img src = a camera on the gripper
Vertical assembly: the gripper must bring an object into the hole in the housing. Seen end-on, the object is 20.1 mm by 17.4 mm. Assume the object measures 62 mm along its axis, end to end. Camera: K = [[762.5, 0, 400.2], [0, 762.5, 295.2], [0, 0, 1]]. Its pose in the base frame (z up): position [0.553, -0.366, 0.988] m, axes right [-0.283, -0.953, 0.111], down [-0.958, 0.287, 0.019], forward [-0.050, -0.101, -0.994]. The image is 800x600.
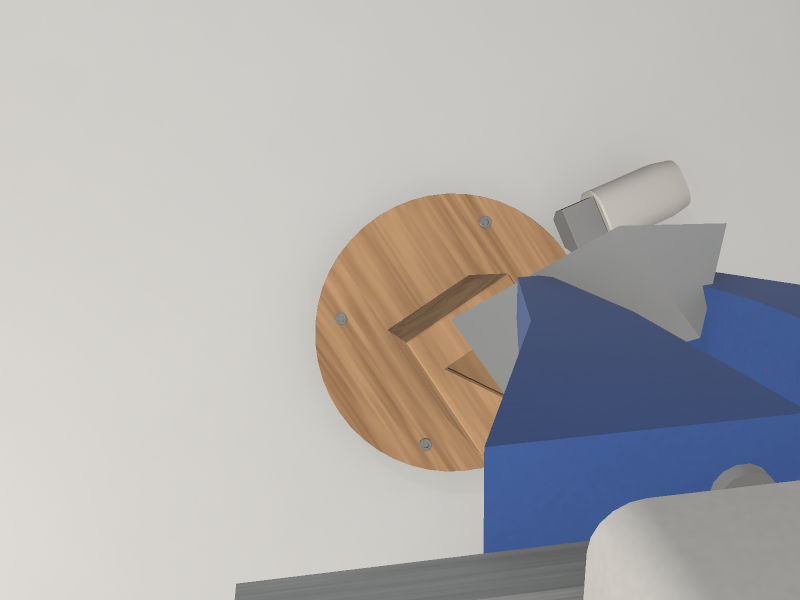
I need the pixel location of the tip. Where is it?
(495,342)

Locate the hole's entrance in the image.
(495,364)

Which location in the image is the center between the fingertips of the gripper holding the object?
(590,289)

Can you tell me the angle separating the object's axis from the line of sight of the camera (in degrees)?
29

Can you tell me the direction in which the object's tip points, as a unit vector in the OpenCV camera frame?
[-0.33, 0.25, 0.91]

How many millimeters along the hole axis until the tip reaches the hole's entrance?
Unclear from nearly end-on: probably 7 to 27 mm. A side view would settle it.

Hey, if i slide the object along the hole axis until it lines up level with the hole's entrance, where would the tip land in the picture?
(475,335)

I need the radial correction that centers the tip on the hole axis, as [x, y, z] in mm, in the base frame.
[-8.7, -2.8, 0.0]

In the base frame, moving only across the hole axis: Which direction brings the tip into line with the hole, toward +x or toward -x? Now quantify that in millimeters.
9 mm -x

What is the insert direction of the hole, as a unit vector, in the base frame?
[0.00, 0.00, -1.00]

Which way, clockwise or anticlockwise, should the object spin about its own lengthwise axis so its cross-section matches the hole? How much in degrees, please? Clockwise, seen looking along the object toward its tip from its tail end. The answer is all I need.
29° anticlockwise

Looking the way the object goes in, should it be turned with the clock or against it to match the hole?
Against it

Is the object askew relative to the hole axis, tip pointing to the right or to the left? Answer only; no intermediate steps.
left

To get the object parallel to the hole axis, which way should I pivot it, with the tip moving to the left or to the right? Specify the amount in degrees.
13° right

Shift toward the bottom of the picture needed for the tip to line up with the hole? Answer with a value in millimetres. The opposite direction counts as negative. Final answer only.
8

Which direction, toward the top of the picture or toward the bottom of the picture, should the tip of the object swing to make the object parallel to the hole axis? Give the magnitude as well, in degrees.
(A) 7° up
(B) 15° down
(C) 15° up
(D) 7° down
C

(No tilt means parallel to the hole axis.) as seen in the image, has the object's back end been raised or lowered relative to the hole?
it's been raised.

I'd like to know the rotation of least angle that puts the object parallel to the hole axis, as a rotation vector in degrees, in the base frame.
[-17, -11, 0]
